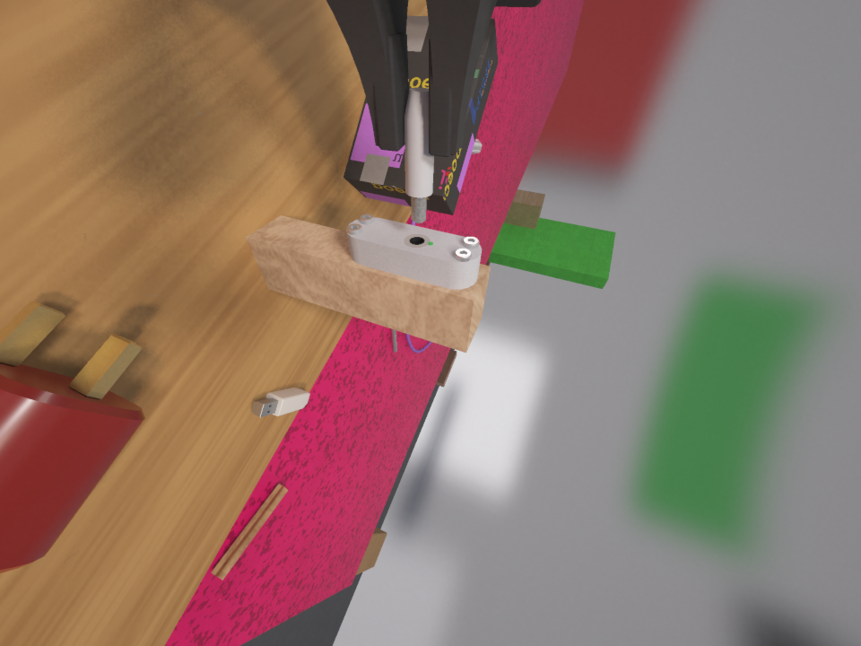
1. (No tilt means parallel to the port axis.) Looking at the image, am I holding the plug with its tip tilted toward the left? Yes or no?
Yes
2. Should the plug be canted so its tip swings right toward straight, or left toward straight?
Right
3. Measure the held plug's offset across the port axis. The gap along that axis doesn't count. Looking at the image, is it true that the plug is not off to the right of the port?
No
